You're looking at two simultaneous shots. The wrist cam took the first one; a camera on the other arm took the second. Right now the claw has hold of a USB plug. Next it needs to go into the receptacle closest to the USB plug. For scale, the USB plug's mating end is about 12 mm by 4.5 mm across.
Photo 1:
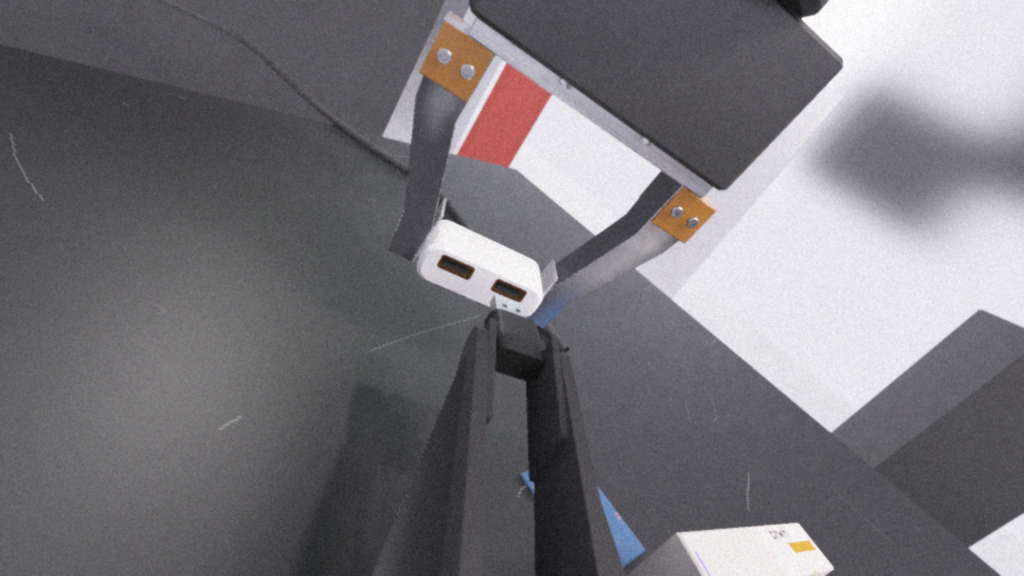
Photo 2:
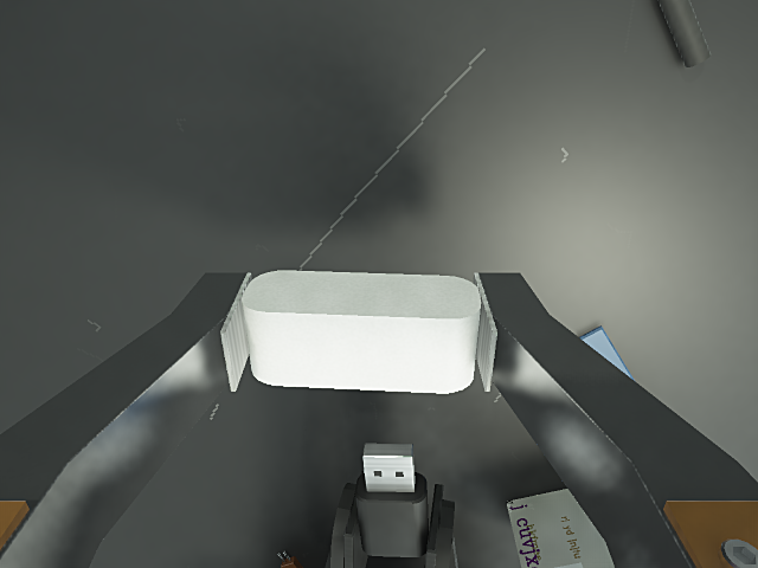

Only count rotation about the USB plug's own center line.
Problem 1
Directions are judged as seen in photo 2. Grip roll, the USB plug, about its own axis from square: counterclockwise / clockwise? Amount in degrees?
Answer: counterclockwise, 6°
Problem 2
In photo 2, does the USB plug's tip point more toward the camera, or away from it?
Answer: toward
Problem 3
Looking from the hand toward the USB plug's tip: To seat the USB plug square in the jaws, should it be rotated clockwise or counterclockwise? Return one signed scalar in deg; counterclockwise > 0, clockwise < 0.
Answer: 6
